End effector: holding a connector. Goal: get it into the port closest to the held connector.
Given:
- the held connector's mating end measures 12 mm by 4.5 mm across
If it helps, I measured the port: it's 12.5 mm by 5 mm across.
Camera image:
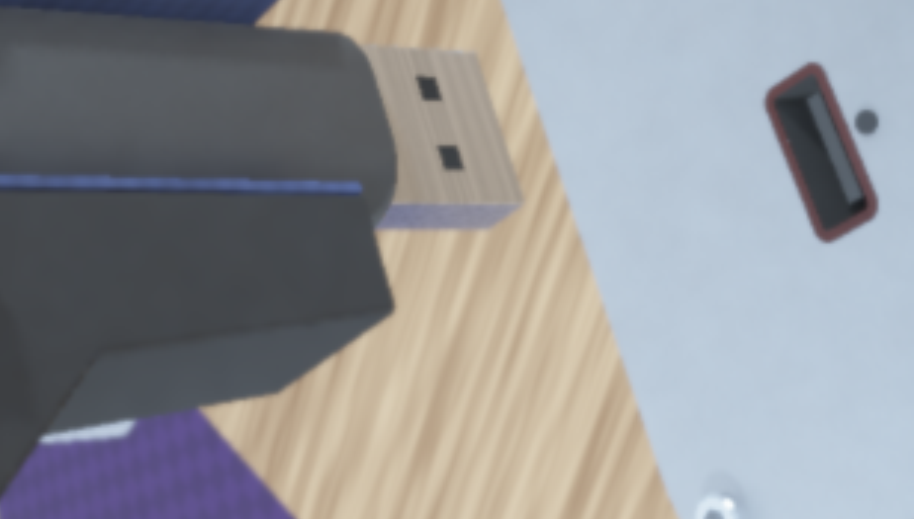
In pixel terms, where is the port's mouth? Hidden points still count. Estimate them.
(819, 151)
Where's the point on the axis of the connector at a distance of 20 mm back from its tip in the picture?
(246, 133)
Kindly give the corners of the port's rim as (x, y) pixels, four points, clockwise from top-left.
(771, 99), (814, 71), (870, 207), (825, 233)
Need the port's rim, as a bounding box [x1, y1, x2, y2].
[771, 71, 870, 233]
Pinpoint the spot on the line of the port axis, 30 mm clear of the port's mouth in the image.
(552, 142)
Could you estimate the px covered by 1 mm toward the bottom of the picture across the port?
12.1
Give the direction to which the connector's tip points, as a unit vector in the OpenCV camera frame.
[0.81, 0.03, 0.58]
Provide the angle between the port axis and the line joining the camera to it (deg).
38.4
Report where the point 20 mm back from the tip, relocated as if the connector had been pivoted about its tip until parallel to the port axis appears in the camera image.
(246, 131)
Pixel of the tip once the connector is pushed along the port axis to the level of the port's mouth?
(820, 152)
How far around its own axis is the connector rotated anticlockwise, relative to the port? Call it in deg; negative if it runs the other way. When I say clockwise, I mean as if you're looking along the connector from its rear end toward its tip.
0.0
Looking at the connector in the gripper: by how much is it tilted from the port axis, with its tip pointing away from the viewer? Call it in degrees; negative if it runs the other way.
0.2
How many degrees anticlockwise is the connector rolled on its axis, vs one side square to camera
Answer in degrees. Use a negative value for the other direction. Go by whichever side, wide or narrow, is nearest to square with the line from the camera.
28.3
